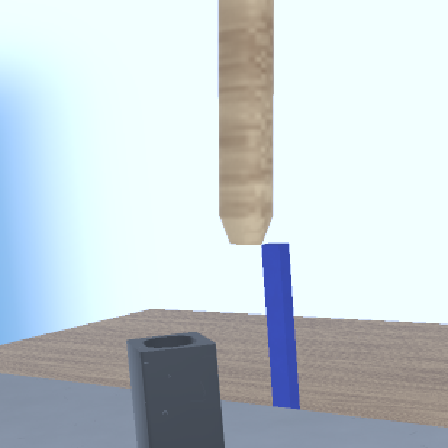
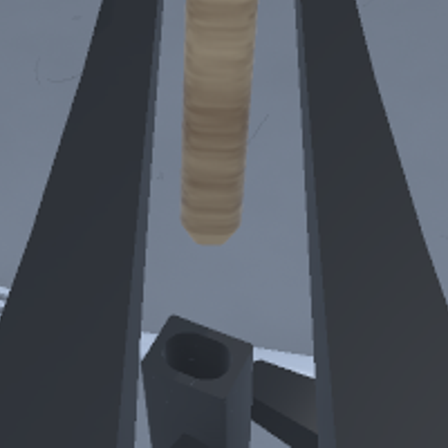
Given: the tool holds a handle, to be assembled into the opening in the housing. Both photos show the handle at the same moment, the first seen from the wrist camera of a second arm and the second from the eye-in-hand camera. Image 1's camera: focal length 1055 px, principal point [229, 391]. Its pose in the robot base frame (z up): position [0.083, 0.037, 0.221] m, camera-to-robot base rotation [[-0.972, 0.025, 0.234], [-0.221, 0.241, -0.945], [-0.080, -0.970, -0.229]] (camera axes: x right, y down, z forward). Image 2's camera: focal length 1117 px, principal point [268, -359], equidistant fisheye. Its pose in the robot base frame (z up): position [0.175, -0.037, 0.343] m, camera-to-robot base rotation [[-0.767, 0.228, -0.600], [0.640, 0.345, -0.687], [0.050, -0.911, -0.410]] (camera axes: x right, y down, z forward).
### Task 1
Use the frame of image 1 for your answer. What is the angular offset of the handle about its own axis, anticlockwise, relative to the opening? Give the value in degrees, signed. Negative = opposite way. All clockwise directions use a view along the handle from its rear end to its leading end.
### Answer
+24
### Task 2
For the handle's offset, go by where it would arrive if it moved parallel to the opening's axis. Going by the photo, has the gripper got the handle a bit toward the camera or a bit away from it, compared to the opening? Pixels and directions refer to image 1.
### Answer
A bit away from the camera, 6.7 mm.
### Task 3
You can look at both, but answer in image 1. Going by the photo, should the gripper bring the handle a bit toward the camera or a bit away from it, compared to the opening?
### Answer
A bit toward the camera, 6.7 mm.
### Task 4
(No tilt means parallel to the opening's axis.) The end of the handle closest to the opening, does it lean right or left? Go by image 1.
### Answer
It leans left.
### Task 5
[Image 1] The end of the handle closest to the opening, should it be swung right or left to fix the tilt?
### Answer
It should be swung right.
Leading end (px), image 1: [245, 244]
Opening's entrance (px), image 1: [169, 341]
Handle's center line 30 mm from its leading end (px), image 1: [245, 24]
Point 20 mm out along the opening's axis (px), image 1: [155, 195]
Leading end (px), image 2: [209, 236]
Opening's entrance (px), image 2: [197, 355]
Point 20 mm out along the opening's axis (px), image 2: [194, 282]
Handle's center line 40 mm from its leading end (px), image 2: [220, 27]
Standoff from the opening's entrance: 12.1 mm
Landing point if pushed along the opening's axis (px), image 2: [210, 281]
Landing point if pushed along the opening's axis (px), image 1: [252, 327]
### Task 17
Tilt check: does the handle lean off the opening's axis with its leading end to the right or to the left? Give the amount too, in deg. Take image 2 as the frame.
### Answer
Left, 2°
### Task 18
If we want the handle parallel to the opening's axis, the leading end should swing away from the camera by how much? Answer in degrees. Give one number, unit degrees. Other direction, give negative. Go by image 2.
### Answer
+4
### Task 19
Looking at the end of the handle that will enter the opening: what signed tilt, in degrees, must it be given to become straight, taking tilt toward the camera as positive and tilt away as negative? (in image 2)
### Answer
-4°
